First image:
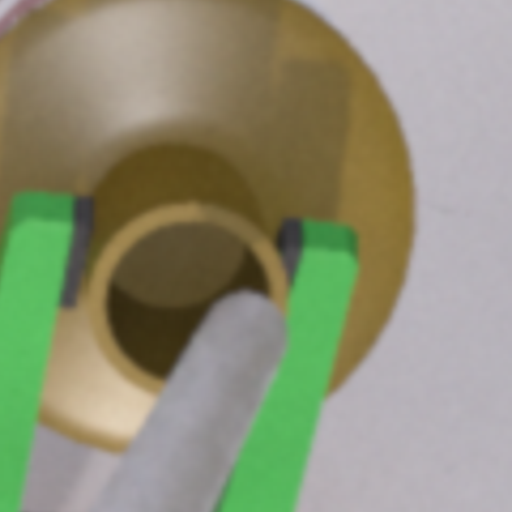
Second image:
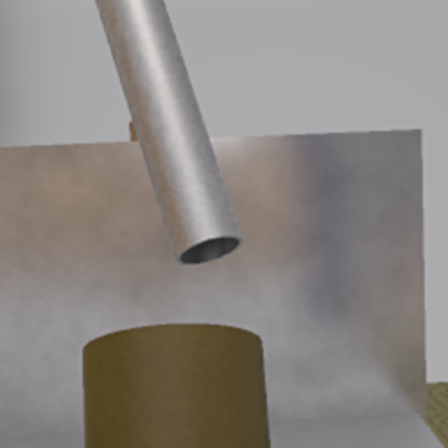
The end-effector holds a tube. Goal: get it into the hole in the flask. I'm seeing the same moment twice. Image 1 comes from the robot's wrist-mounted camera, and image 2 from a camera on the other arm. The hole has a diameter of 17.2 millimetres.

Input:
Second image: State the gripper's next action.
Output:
Swing the tube's rear end 13 degrees to the right, pivoting on its tip. Shift the tube 4.9 mm to the left. Then guide it straight in.

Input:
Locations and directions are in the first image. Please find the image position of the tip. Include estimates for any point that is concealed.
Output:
(246, 335)

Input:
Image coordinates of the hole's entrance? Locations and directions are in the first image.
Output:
(188, 303)

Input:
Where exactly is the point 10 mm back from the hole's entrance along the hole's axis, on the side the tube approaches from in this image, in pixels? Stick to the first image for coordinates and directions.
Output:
(194, 330)

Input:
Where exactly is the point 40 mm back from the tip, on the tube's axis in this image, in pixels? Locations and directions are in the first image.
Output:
(172, 472)

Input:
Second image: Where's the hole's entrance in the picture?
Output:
(173, 348)

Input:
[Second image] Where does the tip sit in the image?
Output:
(209, 250)

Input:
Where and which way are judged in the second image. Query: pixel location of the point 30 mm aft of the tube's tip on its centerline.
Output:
(141, 37)

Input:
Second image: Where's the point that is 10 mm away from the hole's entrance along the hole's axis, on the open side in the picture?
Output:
(169, 267)

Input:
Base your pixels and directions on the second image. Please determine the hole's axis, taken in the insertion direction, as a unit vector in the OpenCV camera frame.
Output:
[0.08, 0.96, -0.27]

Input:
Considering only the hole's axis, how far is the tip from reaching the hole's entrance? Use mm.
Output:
11.9 mm

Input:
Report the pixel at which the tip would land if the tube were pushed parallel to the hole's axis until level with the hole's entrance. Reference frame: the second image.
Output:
(215, 346)

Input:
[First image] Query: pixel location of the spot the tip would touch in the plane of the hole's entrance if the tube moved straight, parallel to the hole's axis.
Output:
(236, 303)
